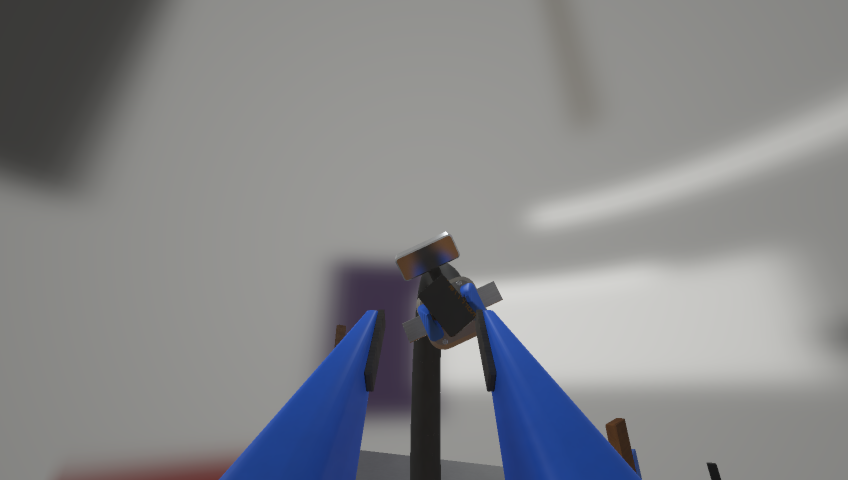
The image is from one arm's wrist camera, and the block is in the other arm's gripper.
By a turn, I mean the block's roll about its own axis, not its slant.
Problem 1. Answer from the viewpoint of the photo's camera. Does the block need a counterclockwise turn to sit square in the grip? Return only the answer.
no
